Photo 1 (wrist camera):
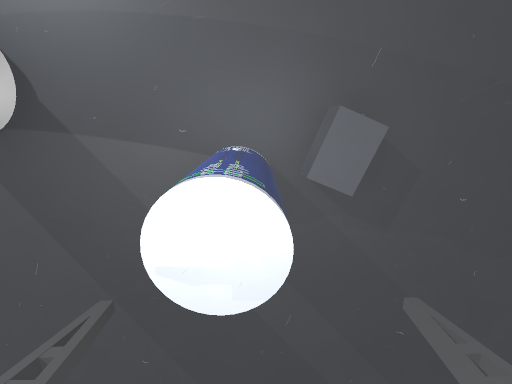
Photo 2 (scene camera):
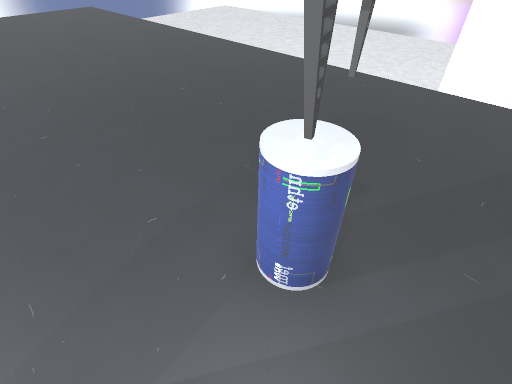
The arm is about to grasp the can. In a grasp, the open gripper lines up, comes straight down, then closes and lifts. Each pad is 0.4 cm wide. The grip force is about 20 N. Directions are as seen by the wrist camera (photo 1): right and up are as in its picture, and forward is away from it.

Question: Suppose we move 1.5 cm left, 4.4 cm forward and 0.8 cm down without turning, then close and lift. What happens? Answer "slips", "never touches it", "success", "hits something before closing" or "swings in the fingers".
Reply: slips

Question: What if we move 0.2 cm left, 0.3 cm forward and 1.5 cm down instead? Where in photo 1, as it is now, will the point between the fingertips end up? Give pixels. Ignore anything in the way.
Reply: (252, 341)

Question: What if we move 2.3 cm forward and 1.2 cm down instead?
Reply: (257, 308)

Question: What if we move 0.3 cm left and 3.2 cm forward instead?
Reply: (251, 274)
